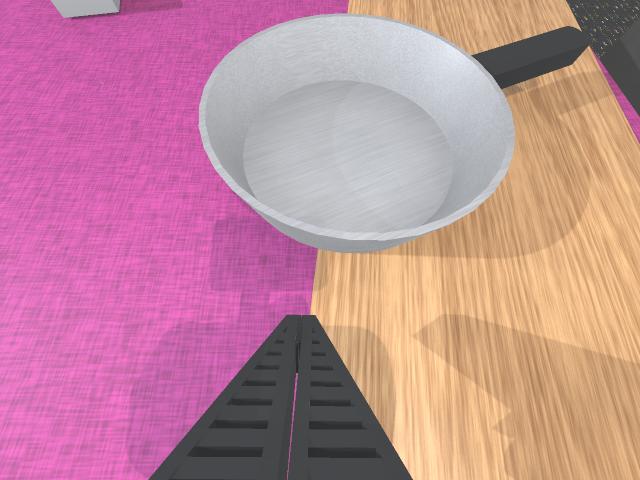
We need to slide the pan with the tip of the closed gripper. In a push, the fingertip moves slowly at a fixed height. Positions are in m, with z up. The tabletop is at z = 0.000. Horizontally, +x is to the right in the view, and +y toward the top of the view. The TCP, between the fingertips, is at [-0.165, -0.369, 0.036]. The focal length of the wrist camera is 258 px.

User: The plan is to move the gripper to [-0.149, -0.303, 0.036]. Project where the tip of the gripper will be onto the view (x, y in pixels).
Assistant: [337, 185]

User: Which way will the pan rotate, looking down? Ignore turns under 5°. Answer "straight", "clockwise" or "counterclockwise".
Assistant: straight
